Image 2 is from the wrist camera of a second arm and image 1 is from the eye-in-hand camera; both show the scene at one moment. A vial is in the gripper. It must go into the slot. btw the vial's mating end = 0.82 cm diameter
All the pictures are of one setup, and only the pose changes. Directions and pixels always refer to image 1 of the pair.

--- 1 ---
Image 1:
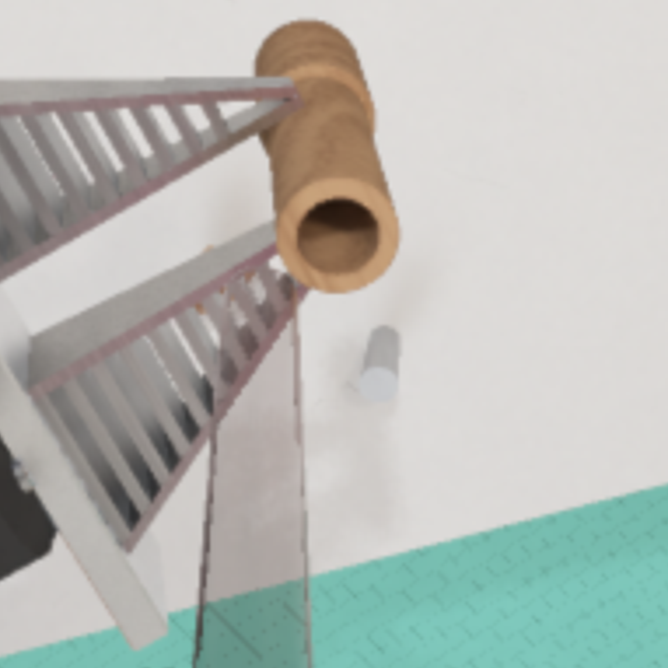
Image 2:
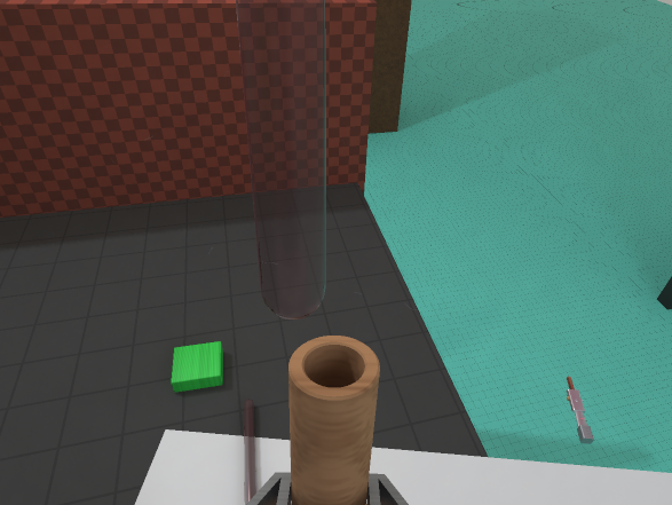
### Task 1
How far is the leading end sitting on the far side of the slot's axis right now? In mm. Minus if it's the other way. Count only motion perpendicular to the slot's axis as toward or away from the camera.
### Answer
-2

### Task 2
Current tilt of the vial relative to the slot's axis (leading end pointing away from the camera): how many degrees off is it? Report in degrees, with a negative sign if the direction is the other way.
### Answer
1

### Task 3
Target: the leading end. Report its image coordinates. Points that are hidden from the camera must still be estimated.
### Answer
(260, 288)

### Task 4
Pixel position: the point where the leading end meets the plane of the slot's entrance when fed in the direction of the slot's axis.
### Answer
(257, 229)

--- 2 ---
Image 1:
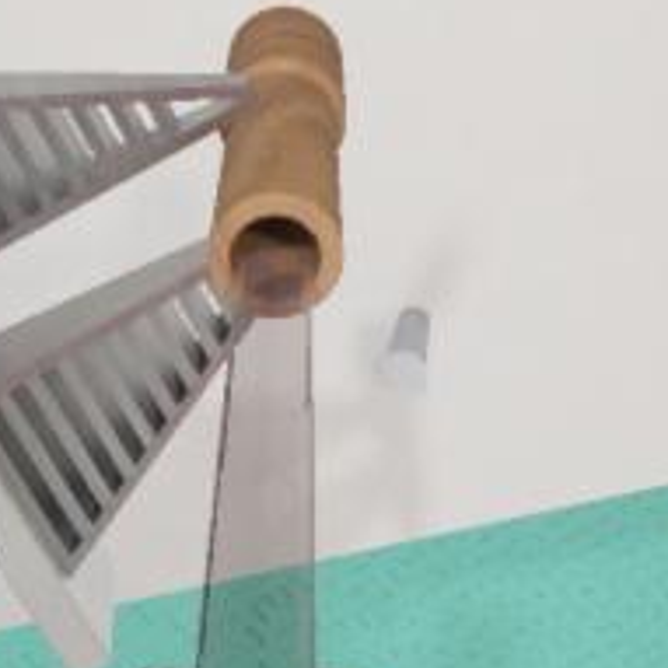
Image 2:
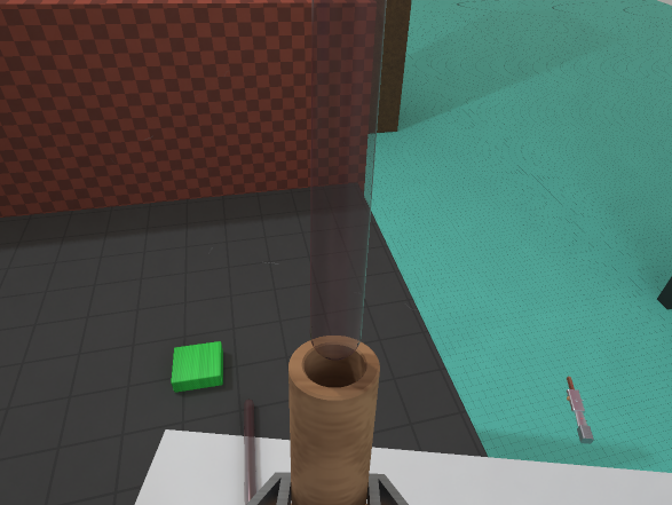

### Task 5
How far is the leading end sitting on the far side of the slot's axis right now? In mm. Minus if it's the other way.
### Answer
0

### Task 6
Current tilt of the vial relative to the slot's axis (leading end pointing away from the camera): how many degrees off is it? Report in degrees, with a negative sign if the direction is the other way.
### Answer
0

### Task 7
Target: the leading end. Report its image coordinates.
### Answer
(275, 268)

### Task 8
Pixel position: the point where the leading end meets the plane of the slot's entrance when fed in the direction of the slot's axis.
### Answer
(275, 258)

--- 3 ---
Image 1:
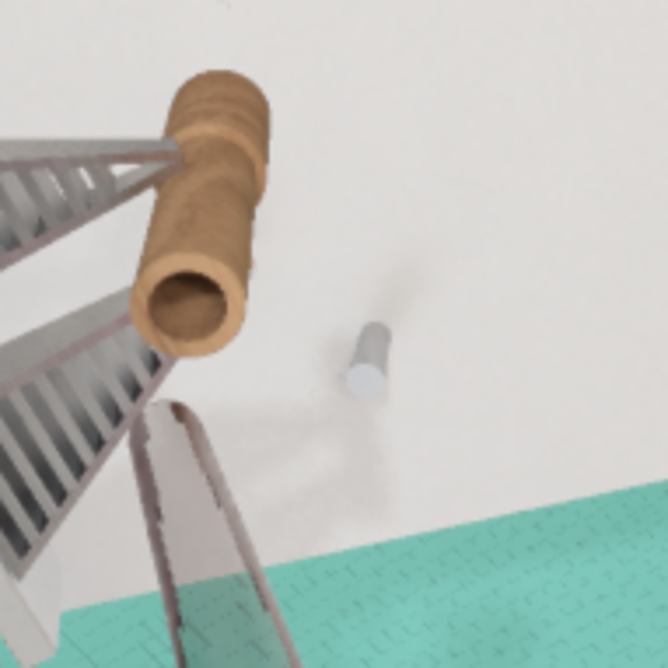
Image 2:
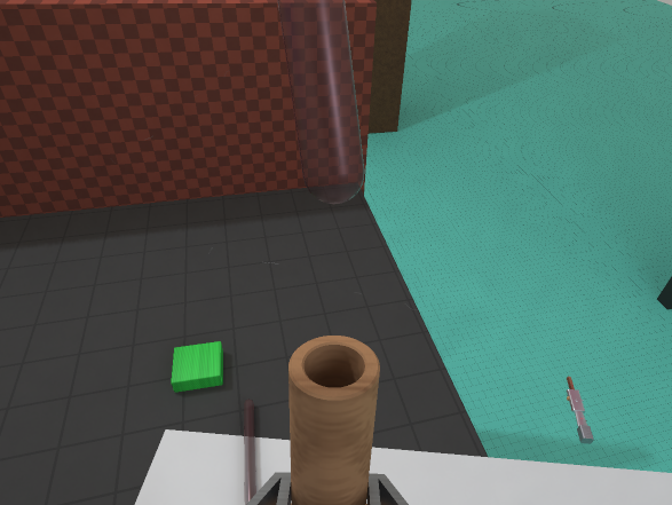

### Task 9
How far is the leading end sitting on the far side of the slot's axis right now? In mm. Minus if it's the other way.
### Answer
0

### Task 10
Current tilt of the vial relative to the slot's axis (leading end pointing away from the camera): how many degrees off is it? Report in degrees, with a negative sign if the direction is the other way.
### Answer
18

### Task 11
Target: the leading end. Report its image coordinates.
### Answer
(163, 429)

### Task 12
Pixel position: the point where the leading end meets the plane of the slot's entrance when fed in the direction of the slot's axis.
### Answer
(185, 305)

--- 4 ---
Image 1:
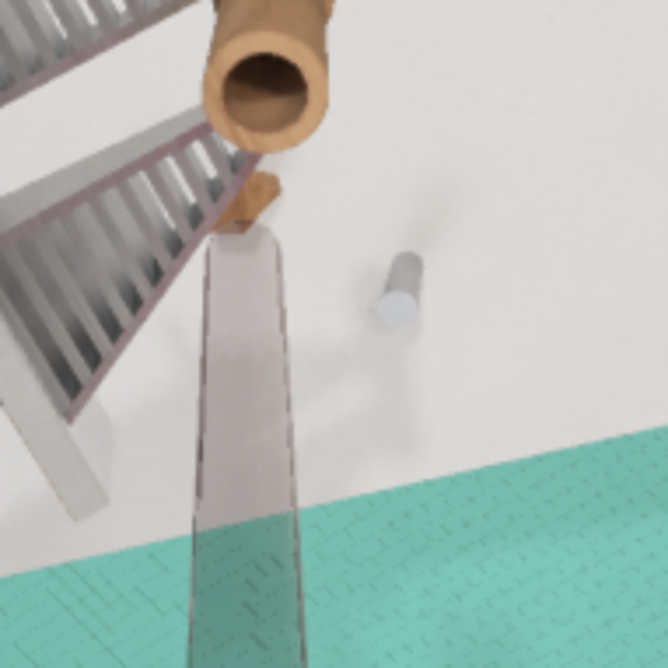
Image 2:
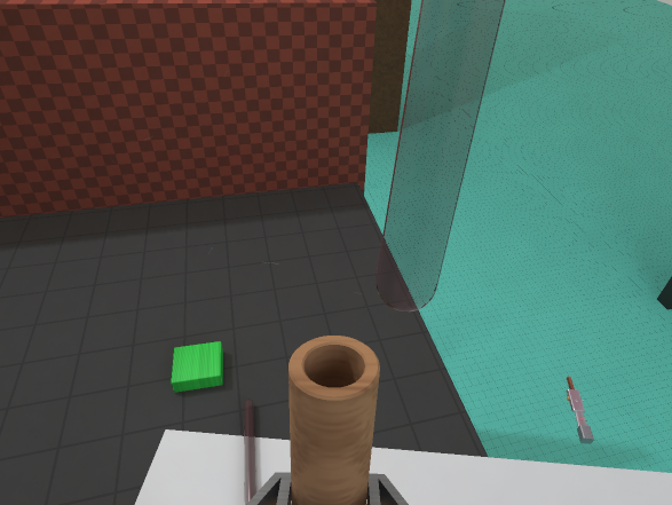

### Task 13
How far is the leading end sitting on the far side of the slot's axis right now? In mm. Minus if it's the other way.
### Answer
11

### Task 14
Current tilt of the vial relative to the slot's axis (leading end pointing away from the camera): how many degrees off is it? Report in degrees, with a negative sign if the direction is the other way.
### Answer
-3

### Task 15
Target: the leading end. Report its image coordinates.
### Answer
(243, 240)

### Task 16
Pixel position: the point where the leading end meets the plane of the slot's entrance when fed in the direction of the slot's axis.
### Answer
(249, 180)

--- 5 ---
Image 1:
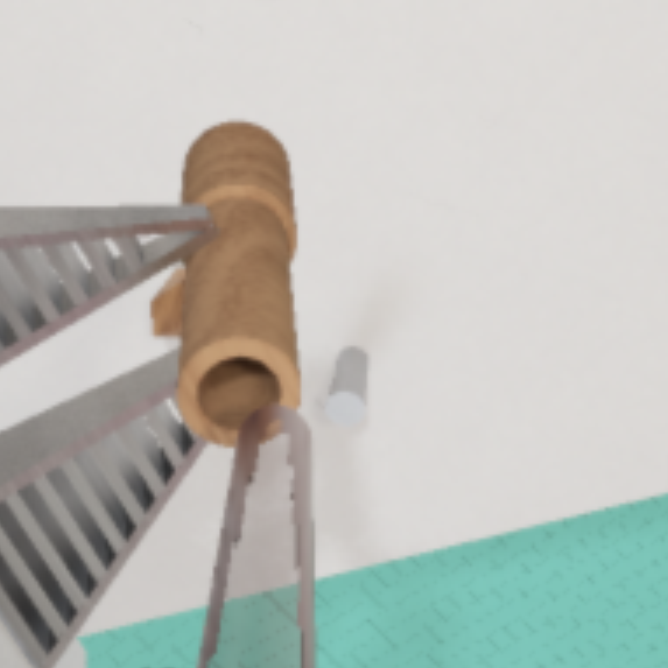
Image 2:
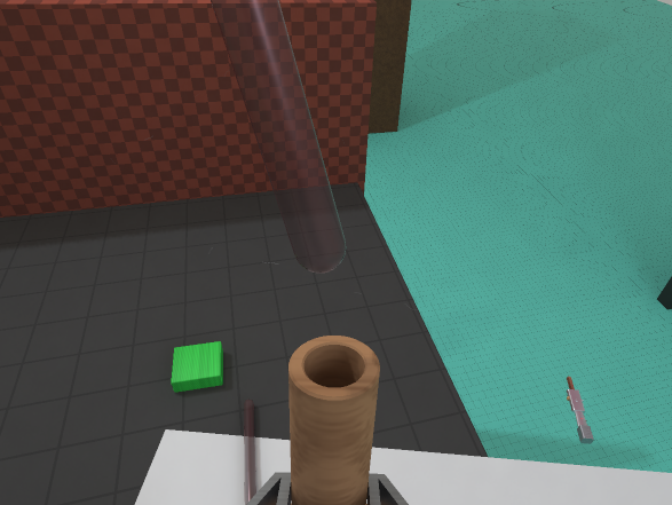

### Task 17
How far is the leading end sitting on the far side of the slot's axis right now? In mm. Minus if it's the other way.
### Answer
-4

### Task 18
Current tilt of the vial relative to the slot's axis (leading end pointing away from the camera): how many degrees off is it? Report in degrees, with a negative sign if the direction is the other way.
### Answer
17

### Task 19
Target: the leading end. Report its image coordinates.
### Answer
(275, 433)

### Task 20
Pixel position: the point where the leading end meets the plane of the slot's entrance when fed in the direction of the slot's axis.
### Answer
(271, 364)

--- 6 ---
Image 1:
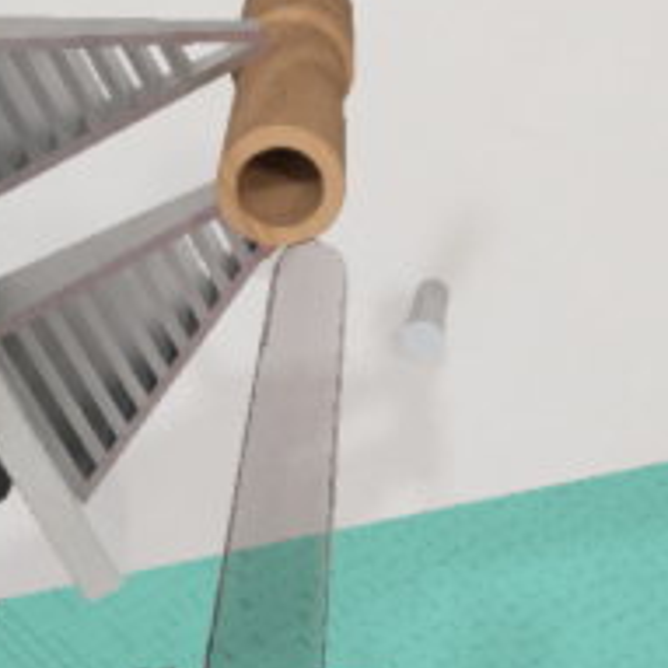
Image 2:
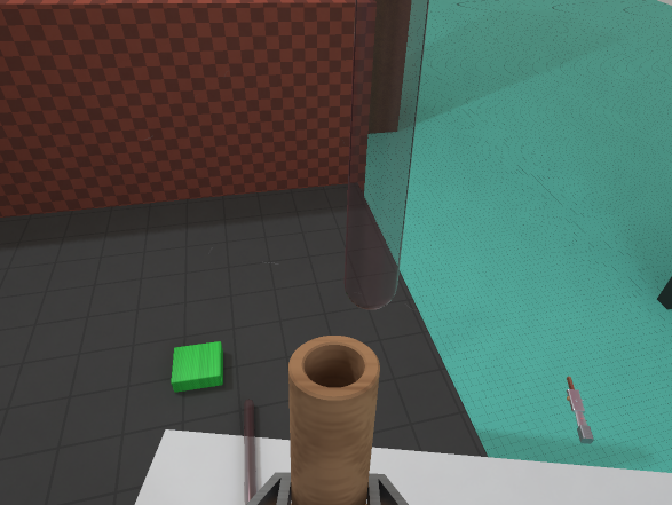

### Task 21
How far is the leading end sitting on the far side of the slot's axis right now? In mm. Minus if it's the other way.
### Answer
3

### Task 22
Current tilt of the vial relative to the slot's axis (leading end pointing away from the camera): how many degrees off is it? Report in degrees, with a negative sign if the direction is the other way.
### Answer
-1

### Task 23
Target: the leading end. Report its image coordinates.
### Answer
(311, 261)

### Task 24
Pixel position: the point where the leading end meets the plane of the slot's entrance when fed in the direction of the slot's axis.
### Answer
(313, 219)
